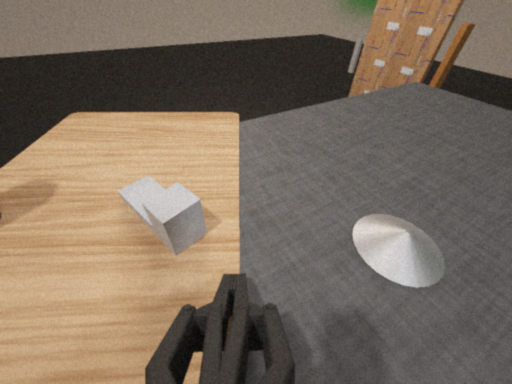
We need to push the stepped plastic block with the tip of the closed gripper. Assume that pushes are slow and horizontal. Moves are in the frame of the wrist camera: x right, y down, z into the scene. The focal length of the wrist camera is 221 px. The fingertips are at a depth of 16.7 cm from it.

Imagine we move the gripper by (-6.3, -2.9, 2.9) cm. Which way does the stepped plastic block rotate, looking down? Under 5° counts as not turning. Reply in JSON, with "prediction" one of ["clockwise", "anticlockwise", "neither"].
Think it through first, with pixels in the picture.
The push goes from (234, 285) to (166, 239).
In the picture, it goes mostly left.
The center of mass is at (165, 211). Projected to the push's height, it's at (168, 217).
The push's line passes below the center of mass.
Pushing left, below the center of mass, turns it clockwise.
Answer: {"prediction": "clockwise"}

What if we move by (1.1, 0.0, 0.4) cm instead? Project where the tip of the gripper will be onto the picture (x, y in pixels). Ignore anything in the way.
(248, 283)

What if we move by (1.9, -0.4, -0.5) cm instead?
(259, 283)
